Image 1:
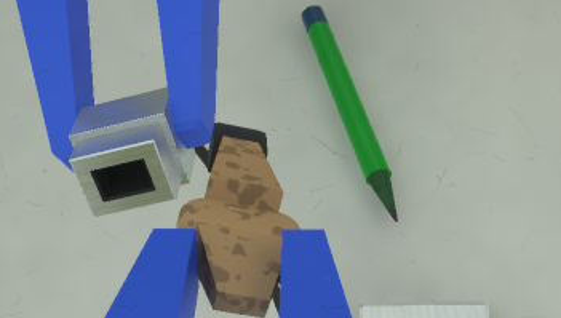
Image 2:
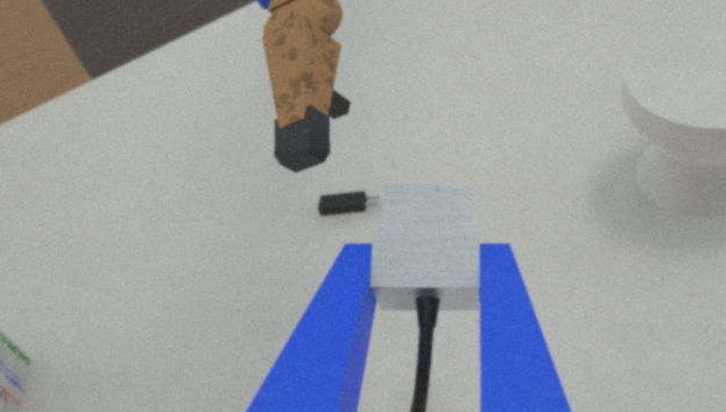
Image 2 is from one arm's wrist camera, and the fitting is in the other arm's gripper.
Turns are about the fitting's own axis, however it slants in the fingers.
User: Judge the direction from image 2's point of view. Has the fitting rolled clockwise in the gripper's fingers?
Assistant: No
